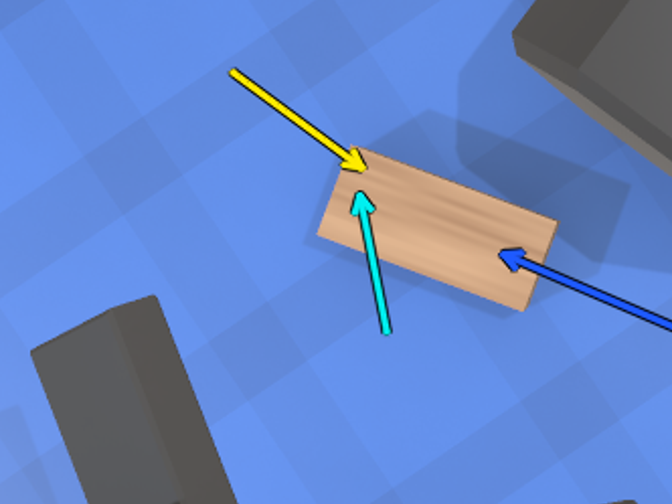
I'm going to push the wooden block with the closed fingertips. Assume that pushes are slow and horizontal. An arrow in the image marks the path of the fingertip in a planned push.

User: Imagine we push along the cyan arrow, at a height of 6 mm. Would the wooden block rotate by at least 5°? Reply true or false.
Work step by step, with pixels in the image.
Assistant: The push goes from (386, 332) to (359, 195).
In the image, it goes mostly up.
The center of mass is at (441, 227).
The push's line passes left of the center of mass.
Pushing up, left of the center of mass, turns it clockwise.
Answer: true
